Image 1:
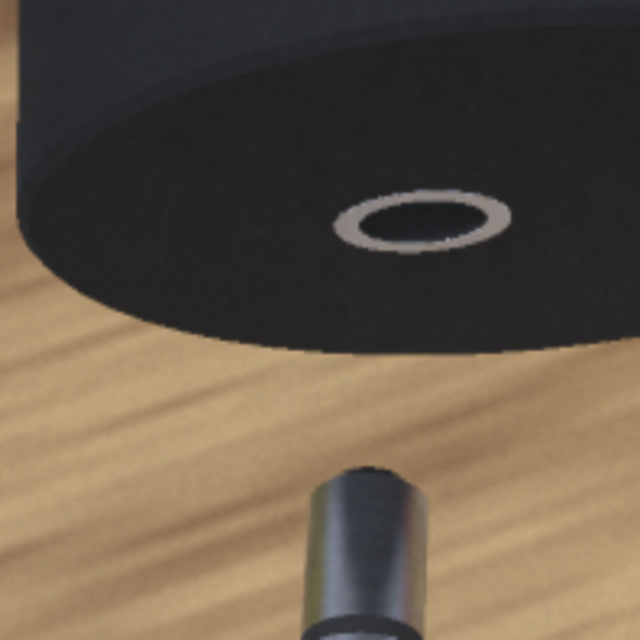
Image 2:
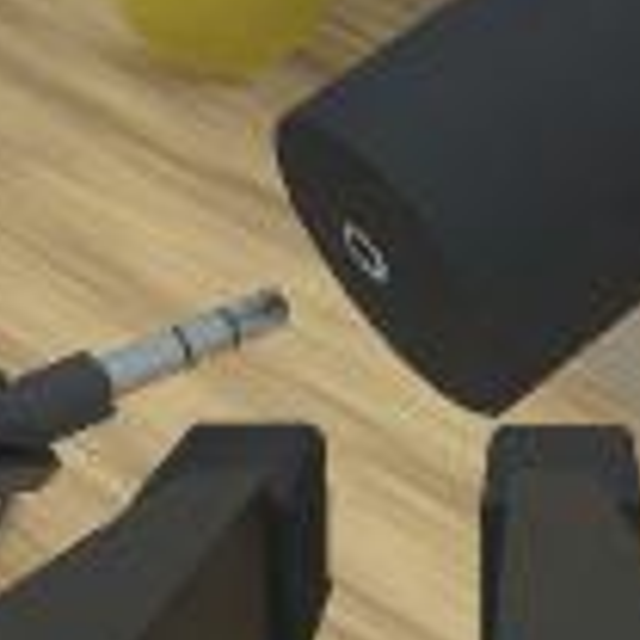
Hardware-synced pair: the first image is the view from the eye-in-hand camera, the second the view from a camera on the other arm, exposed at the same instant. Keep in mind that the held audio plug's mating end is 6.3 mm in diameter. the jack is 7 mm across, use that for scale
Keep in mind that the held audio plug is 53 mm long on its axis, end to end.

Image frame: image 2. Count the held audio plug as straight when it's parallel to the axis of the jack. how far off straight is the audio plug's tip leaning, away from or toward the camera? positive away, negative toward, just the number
+12°

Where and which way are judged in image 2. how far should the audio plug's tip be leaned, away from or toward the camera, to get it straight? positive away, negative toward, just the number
-12°

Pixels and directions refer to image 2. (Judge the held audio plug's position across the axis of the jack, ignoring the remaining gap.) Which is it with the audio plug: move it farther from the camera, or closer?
Move it closer to the camera, 5.6 mm.

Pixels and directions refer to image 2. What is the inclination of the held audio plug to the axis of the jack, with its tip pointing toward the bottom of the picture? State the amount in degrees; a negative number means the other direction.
+12
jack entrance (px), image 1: [423, 221]
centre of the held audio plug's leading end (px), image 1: [369, 488]
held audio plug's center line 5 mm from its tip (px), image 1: [365, 573]
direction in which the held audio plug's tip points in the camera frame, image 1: [0.00, -0.71, 0.70]
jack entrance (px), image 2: [364, 251]
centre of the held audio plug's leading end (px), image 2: [281, 305]
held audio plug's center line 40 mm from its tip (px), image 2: [33, 411]
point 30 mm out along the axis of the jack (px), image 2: [197, 376]
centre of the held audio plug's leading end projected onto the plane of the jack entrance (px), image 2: [352, 252]
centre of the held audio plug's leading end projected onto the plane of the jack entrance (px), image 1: [357, 252]
